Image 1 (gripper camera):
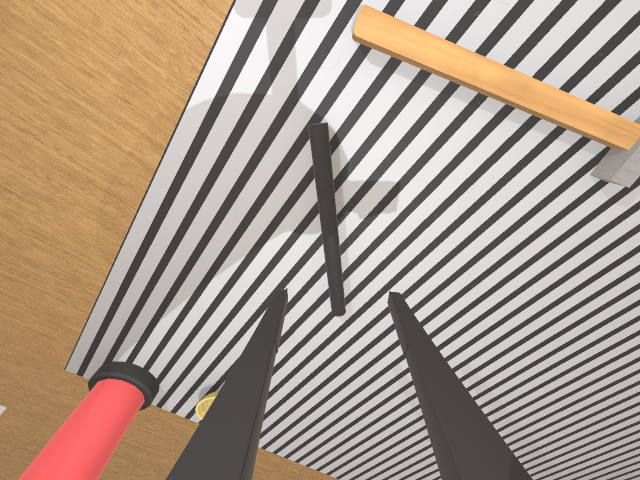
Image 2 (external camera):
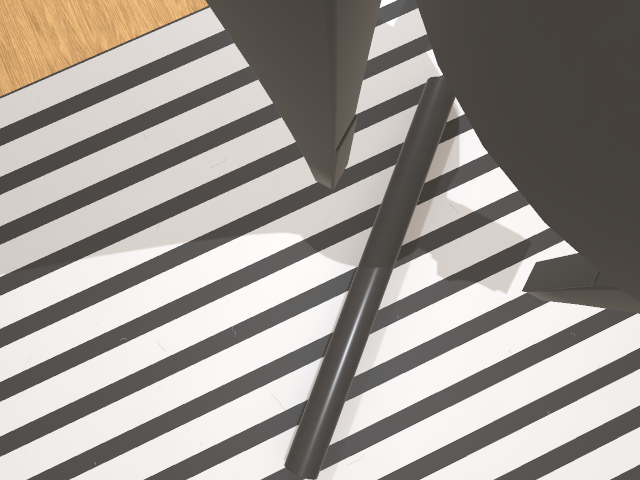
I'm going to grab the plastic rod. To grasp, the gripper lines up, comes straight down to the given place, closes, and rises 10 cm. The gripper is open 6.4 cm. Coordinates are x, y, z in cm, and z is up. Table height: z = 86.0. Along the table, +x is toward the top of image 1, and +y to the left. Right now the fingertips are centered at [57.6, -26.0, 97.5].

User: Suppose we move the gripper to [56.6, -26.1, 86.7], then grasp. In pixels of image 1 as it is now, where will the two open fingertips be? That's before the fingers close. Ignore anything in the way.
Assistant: [303, 235] and [365, 237]

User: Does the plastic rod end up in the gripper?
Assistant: Yes.

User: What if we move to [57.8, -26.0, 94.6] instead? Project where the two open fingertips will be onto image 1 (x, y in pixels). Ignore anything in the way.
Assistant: [292, 267] and [380, 269]

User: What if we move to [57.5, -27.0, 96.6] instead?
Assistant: [303, 287] and [399, 289]

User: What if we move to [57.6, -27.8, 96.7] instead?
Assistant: [315, 287] and [412, 289]

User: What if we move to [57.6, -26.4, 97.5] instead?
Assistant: [293, 294] and [393, 296]

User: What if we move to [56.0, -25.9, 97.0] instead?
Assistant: [288, 307] and [381, 310]

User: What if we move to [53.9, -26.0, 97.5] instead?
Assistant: [290, 336] and [382, 339]

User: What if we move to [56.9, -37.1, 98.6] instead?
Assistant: [468, 317] and [575, 320]
